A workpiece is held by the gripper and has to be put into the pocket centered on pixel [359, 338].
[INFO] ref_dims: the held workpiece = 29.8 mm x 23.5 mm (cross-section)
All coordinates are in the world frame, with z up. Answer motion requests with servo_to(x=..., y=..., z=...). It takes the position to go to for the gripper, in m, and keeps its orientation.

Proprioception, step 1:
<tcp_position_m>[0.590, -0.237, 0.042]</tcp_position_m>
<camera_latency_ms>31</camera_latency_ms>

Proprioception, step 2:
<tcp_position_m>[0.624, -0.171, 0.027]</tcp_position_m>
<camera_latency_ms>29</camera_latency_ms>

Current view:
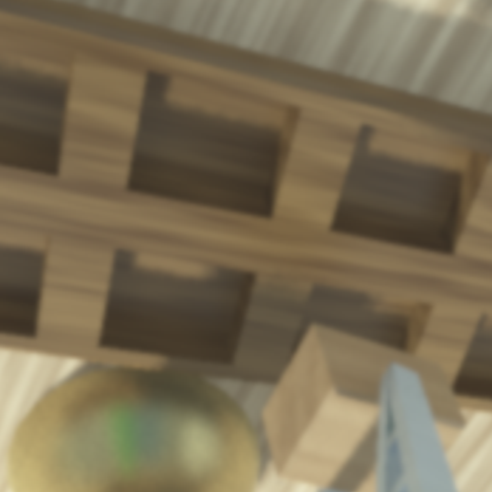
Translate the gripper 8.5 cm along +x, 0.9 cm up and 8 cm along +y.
servo_to(x=0.709, y=-0.091, z=0.036)
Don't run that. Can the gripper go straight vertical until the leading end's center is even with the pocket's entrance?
servo_to(x=0.624, y=-0.171, z=-0.009)
